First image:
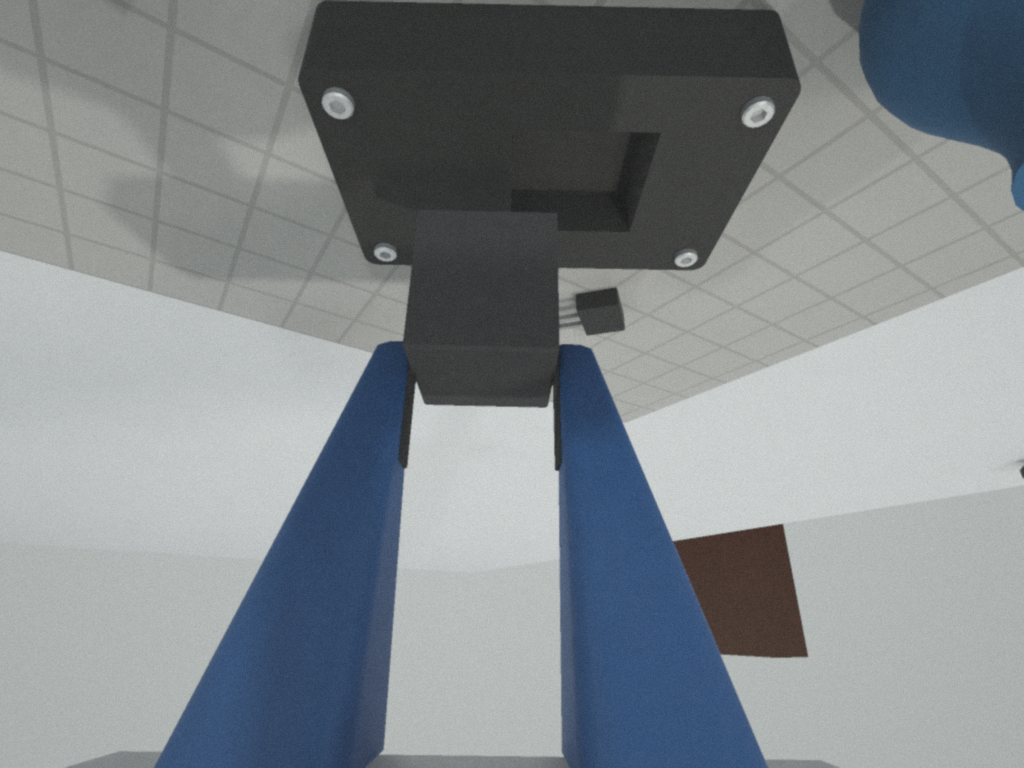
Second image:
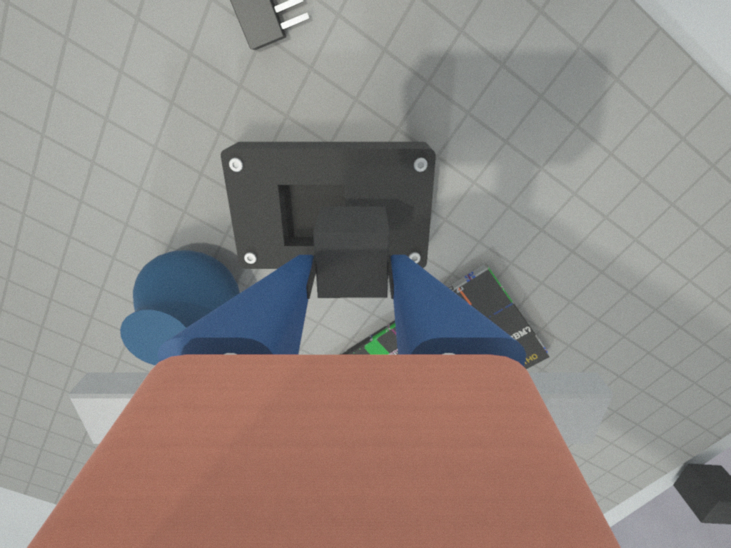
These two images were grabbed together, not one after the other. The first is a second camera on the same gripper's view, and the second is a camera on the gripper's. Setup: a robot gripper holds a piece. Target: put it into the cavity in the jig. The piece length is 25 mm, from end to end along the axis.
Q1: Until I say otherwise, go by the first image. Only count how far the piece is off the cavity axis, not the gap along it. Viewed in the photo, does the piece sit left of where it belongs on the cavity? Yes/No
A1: Yes
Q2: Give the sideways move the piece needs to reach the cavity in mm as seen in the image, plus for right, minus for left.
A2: +16.2 mm
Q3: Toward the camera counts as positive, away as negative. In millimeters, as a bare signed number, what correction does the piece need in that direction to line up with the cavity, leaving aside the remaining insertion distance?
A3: -2.2
